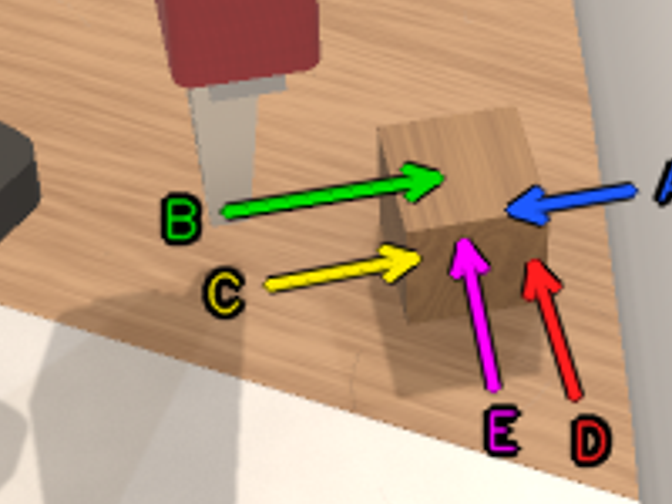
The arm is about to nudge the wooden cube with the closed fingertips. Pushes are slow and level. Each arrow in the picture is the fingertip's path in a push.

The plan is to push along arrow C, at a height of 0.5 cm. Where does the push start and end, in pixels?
From (270, 285) to (412, 258)

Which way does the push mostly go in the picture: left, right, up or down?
right

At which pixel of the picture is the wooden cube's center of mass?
(461, 214)

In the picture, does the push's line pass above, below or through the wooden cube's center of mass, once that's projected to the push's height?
Through it

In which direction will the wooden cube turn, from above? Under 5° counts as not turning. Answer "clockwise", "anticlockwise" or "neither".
neither
